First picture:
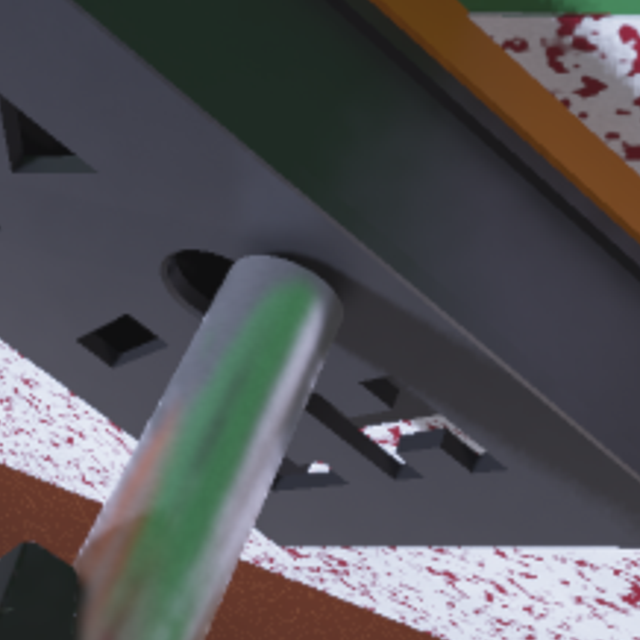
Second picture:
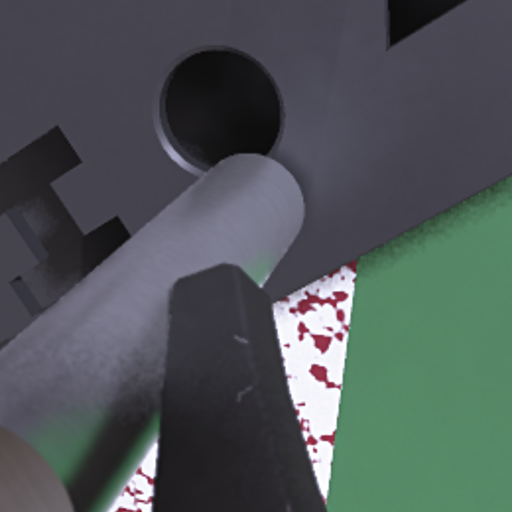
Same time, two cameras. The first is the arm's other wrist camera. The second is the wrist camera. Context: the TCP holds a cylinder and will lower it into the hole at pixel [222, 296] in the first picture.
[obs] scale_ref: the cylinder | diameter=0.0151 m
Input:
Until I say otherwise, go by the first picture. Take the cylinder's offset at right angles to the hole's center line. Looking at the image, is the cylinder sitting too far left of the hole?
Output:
No

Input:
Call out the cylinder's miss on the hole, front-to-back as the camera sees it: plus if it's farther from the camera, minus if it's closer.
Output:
-11 mm
